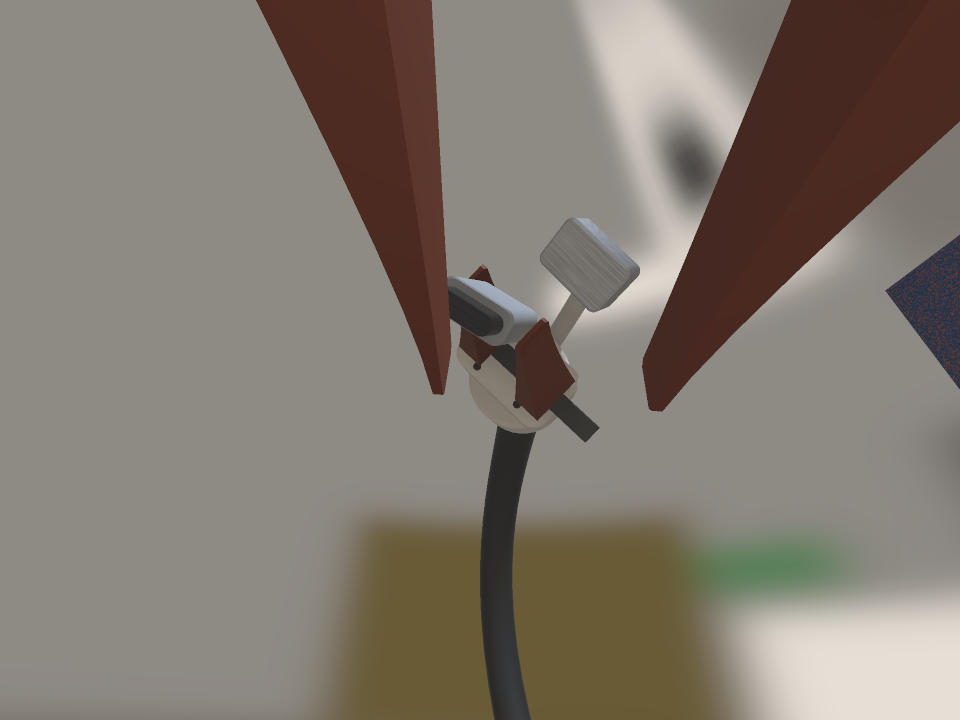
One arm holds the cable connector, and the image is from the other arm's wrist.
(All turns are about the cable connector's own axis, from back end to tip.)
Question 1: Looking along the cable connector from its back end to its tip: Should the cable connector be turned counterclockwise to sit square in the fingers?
Yes
